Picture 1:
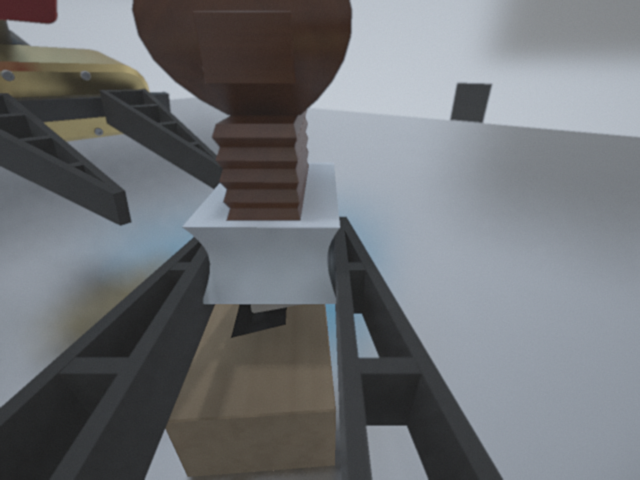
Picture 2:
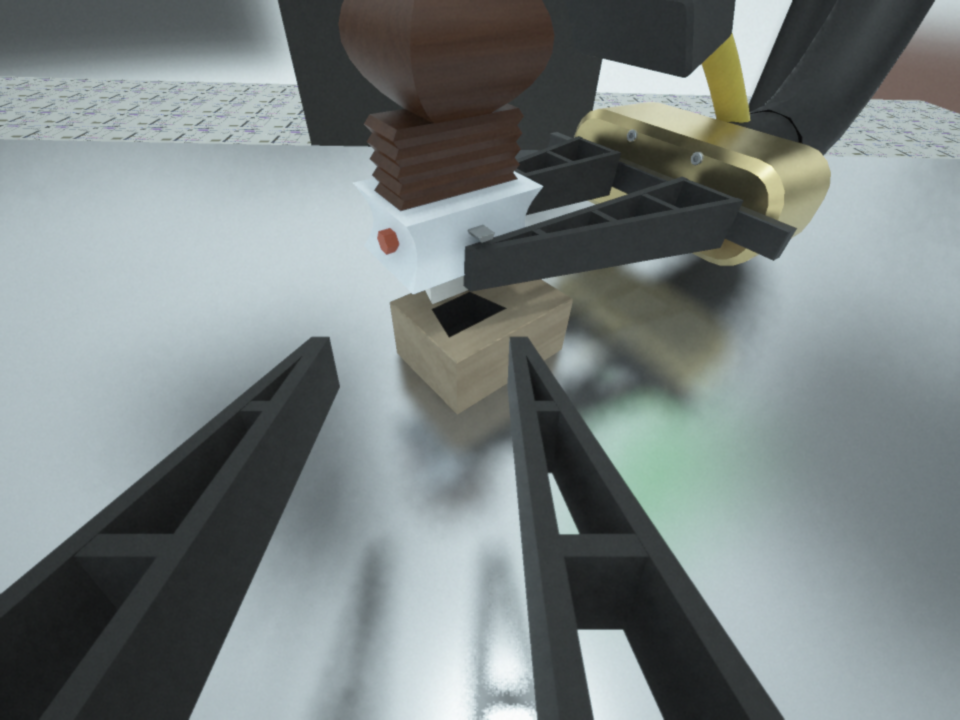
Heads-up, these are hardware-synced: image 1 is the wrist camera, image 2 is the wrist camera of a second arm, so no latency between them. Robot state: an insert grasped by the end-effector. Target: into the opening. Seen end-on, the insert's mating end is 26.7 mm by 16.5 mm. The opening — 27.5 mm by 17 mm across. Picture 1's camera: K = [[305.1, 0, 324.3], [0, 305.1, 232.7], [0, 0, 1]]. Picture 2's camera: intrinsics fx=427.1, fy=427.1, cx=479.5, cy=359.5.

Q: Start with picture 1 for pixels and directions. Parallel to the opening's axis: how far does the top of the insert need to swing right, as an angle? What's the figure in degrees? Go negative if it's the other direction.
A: 0
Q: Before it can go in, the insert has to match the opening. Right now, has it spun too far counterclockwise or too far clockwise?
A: clockwise
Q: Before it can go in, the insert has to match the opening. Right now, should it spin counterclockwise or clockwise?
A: counterclockwise
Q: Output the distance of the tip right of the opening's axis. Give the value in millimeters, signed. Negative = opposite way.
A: 8
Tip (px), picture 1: (284, 286)
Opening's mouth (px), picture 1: (262, 306)
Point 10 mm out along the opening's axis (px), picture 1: (259, 284)
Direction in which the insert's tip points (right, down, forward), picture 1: [0.00, 0.87, 0.49]
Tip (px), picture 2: (450, 281)
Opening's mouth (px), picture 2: (464, 310)
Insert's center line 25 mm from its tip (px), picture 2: (449, 217)
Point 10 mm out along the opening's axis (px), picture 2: (464, 288)
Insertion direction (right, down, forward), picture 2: [-0.03, 0.71, 0.70]
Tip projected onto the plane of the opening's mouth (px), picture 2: (451, 300)
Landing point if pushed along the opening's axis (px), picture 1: (286, 305)
